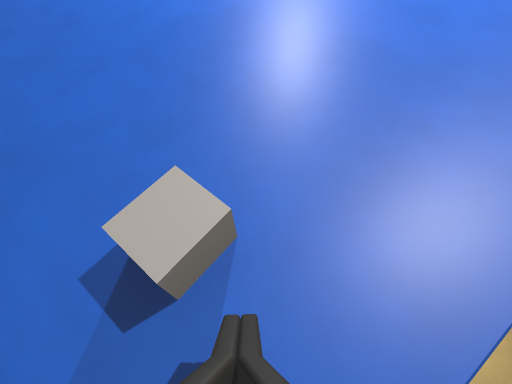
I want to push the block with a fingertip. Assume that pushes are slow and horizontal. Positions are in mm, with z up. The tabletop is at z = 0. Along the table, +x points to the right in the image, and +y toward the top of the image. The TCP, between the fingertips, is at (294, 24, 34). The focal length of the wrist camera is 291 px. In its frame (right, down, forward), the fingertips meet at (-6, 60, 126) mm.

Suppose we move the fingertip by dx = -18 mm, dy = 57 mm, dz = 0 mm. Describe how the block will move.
It slides, and turns counterclockwise by about 25° (seen from above).
